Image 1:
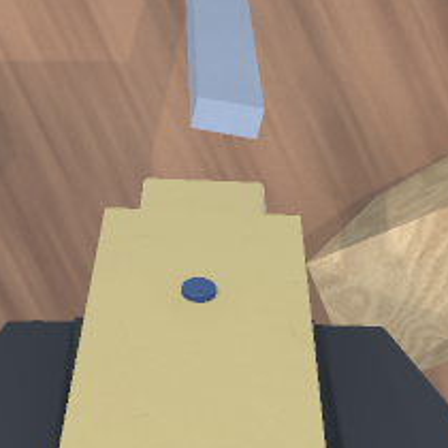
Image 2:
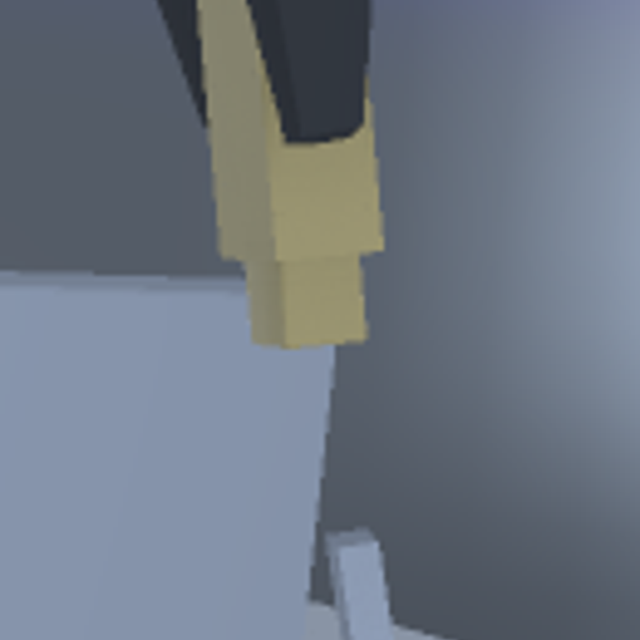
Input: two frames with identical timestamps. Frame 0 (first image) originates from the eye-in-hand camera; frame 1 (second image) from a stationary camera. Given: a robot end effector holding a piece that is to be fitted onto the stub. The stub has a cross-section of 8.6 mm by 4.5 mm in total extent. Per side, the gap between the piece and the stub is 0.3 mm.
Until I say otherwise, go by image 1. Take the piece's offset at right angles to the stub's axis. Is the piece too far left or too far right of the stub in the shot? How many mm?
Left, 4 mm
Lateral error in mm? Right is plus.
-4 mm
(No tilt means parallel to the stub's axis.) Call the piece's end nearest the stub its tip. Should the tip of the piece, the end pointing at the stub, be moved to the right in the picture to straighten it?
No
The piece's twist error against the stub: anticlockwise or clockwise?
The twist error is anticlockwise.
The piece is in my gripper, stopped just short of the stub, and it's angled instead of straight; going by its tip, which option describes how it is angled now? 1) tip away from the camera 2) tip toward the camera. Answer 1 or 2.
1
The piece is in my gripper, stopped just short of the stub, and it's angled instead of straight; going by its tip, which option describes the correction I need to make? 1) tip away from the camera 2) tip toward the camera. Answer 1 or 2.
2
